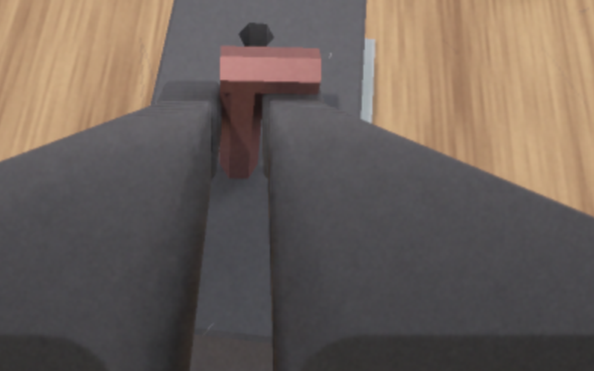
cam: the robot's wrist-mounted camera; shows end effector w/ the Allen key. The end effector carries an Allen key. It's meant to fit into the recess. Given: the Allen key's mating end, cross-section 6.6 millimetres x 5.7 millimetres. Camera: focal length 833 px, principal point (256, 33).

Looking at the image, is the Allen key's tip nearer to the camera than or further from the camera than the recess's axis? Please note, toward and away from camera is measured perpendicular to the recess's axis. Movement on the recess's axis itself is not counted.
nearer
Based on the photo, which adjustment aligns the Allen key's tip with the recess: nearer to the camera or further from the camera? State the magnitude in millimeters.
further, 27.8 mm
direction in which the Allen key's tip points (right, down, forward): [-0.04, 0.57, 0.82]
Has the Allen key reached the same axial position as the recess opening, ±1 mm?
yes
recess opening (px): (256, 35)
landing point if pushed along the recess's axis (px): (238, 165)
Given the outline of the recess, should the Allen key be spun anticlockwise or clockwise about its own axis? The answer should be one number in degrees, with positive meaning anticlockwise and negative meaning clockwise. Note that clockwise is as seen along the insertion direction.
-7
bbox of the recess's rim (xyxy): [238, 22, 273, 49]
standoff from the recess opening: 0.3 mm
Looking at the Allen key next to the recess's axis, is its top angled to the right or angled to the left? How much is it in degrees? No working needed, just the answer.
right, 2°
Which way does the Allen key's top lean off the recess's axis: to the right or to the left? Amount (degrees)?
right, 2°
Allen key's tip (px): (238, 164)
